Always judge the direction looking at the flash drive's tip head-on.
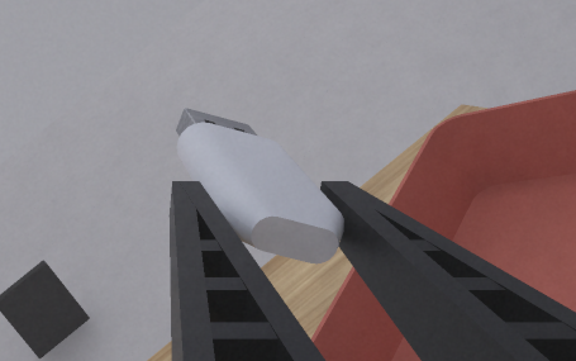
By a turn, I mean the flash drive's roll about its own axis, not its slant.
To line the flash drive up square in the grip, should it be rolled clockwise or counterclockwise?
Clockwise

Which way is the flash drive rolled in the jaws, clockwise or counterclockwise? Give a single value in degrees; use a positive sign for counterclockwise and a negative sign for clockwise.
15
